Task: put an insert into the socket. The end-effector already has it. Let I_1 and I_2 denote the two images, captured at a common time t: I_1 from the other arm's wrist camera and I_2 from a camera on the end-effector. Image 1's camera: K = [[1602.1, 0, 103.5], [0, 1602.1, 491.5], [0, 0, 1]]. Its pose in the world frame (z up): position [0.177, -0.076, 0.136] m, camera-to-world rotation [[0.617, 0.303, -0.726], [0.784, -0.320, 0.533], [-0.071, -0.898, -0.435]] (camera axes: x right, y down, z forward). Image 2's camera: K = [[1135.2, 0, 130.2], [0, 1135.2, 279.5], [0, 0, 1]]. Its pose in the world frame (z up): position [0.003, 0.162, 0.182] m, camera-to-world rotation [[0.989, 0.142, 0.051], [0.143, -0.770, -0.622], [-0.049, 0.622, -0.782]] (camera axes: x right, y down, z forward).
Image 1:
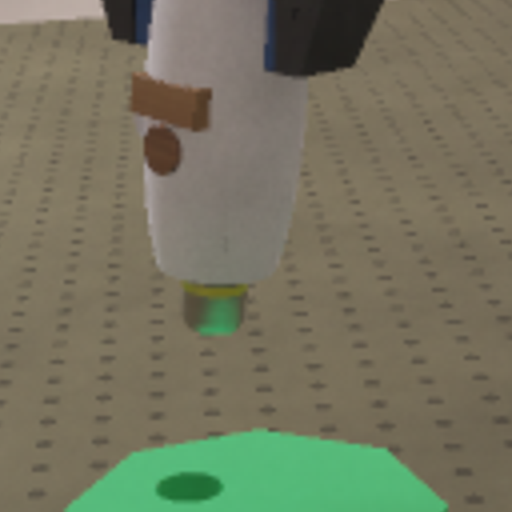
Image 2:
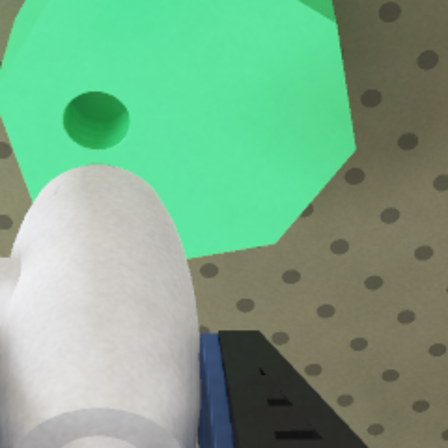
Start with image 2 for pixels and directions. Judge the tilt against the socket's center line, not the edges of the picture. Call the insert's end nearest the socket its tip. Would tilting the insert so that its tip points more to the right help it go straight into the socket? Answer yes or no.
yes
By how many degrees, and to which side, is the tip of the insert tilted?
4° to the left
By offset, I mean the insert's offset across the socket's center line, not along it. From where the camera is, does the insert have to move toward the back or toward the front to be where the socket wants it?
back
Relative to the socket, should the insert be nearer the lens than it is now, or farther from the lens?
Farther
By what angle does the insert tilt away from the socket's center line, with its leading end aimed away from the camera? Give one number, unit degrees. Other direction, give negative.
4
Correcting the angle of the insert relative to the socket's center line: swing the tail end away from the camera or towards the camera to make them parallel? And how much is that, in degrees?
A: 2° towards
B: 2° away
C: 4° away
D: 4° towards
C
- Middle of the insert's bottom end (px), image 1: [213, 325]
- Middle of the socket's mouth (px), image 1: [189, 486]
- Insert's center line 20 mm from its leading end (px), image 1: [220, 195]
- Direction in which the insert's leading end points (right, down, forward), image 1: [-0.02, 0.90, 0.44]
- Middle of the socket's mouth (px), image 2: [96, 121]
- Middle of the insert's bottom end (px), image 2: [98, 187]
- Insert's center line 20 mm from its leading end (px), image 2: [98, 269]
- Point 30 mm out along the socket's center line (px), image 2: [81, 233]
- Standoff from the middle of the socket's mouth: 25.7 mm
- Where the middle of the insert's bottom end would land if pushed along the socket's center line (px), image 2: [109, 94]
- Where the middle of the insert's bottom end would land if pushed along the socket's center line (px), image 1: [219, 479]
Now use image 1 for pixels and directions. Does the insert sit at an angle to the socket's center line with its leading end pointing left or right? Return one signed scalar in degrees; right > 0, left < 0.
-5
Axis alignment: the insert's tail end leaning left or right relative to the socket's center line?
Right
